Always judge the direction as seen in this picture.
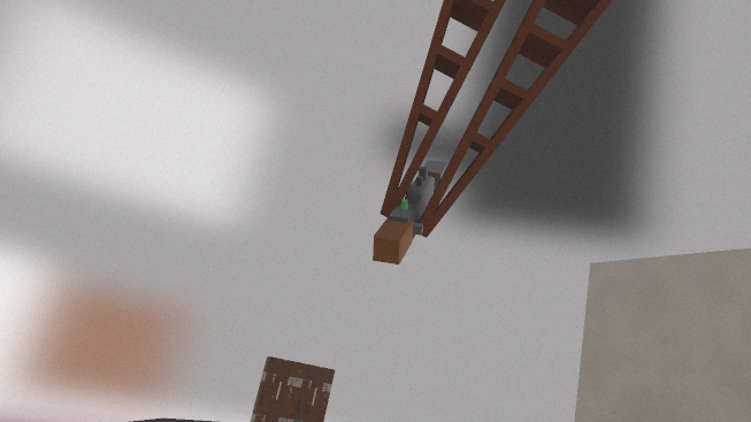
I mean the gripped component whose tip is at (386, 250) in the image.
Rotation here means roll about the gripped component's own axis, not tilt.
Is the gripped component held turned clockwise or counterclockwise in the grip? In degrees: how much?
22° counterclockwise
